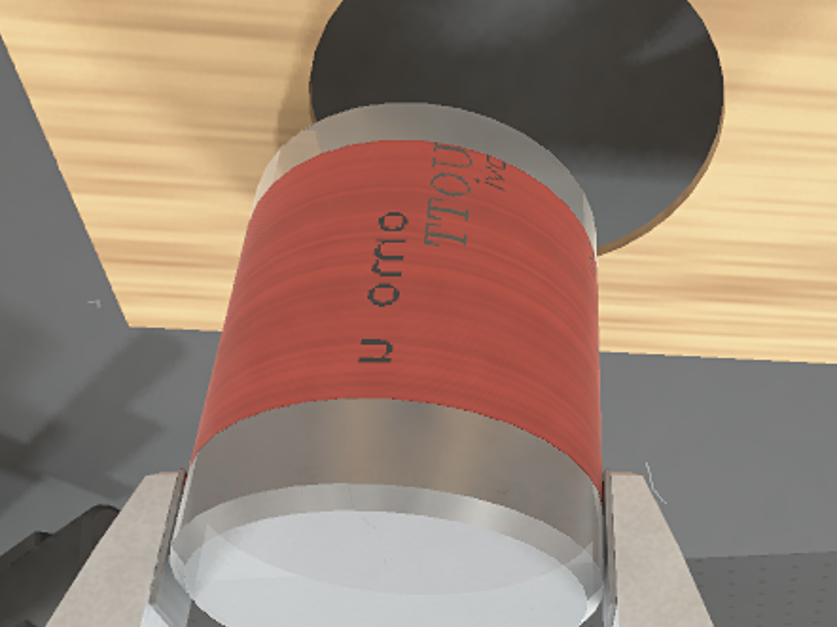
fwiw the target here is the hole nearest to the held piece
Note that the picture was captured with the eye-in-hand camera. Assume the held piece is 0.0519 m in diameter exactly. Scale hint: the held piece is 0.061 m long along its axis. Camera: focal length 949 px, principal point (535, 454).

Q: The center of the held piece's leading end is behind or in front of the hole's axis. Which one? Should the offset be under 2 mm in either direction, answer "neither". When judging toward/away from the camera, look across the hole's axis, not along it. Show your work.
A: Leading end at (428, 234), hole at (517, 128)
Gap along the axis ≈ 7.4 mm
Pushed straight in, it lands at (431, 200)
Its miss has a component of 78.1 px away from the viewer
Scale that way ≈ 5.1 px/mm
Offset = 78.1 / 5.1 = 15.3 mm
Final answer: behind
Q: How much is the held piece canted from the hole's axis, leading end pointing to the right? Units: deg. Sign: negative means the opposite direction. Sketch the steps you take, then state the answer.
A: Leading end at (428, 234)
50 mm back along its center line: (398, 521)
If it were straight, that would be at (405, 521)
The difference has a component of 6.8 px to the left
At about 7.91 px/mm, that's 6.8 / 7.91 = 0.9 mm
Its tail end leans asin(0.9 / 50) = 1° that way, so its leading end points to the right
Final answer: 1
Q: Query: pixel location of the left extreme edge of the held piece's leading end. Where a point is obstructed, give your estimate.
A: (272, 221)
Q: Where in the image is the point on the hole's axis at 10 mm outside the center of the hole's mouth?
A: (517, 176)
